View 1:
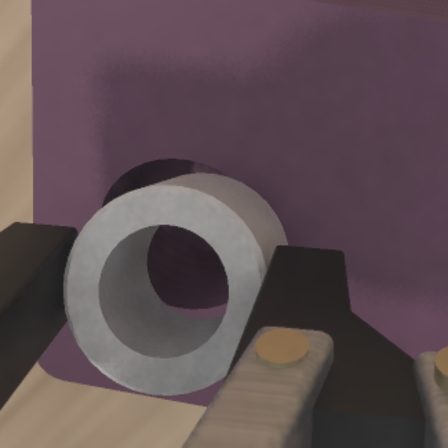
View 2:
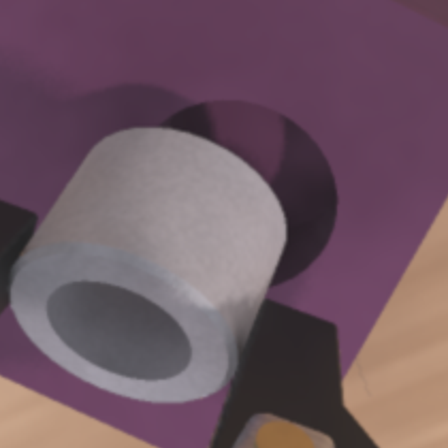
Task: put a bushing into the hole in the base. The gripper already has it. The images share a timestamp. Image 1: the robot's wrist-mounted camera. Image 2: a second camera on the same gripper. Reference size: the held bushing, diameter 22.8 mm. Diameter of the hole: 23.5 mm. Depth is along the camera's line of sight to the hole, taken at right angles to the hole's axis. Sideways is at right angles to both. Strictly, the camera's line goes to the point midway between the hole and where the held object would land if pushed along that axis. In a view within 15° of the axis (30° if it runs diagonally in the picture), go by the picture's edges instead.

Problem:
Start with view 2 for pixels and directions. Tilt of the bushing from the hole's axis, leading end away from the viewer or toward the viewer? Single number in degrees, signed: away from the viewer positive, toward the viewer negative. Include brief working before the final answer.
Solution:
If it were straight, the bushing would be seen about 30° from end-on
It's seen about 52° from end-on
Its rear end leans 52 - 30 = 22° away from the viewer, so its leading end points toward the viewer
So: -22
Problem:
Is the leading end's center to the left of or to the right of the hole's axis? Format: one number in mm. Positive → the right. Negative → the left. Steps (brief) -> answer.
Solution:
Leading end at (182, 209), hole at (233, 198)
Gap along the axis ≈ 5.8 mm
Pushed straight in, it lands at (196, 186)
Its miss has a component of 38.2 px to the left
Scale that way ≈ 8.95 px/mm
Offset = 38.2 / 8.95 = 4.3 mm
So: -4.3
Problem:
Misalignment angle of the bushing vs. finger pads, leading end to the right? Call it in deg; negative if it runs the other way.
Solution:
1
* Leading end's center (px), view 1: (201, 261)
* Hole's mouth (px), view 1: (183, 236)
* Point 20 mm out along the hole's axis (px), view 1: (127, 330)
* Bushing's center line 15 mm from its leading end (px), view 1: (166, 289)
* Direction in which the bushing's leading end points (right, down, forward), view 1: [0.05, 0.04, 1.00]
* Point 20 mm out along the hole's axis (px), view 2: (187, 292)
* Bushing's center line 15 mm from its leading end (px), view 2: (122, 324)
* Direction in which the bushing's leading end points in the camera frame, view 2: [0.22, -0.60, 0.77]
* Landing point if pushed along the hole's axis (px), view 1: (214, 237)
